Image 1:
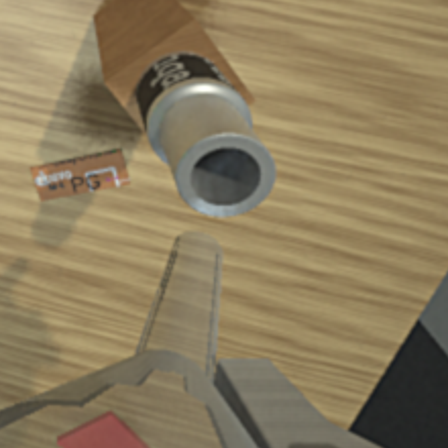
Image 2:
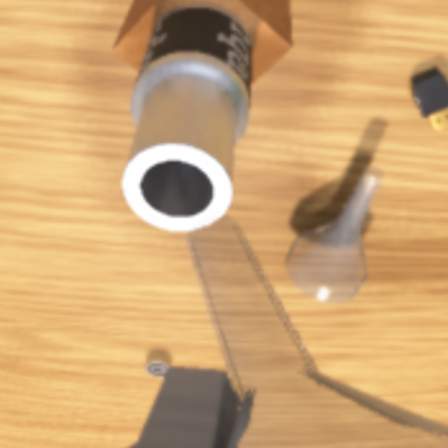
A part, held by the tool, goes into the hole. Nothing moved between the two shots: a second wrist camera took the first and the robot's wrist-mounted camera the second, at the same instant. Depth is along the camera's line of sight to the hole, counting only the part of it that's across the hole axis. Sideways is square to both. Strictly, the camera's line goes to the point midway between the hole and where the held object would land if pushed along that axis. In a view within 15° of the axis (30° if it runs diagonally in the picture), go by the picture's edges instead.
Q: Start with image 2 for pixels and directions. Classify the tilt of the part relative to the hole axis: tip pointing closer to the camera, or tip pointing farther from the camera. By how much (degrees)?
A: 5 deg farther
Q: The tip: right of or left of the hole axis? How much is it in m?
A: 0.0077 m right
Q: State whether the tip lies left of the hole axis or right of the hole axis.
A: right
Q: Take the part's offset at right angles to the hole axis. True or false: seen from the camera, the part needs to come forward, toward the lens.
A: False
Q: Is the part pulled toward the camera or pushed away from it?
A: pulled
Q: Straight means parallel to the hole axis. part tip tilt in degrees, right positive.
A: -17
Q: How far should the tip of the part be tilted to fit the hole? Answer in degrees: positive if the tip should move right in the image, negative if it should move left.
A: +17°
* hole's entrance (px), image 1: (225, 177)
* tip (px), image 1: (197, 251)
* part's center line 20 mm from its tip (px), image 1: (184, 315)
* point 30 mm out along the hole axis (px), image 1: (267, 256)
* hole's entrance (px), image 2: (176, 190)
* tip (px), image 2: (213, 236)
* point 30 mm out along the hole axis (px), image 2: (161, 302)
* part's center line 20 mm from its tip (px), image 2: (248, 319)
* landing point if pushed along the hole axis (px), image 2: (219, 160)
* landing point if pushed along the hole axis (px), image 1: (178, 197)
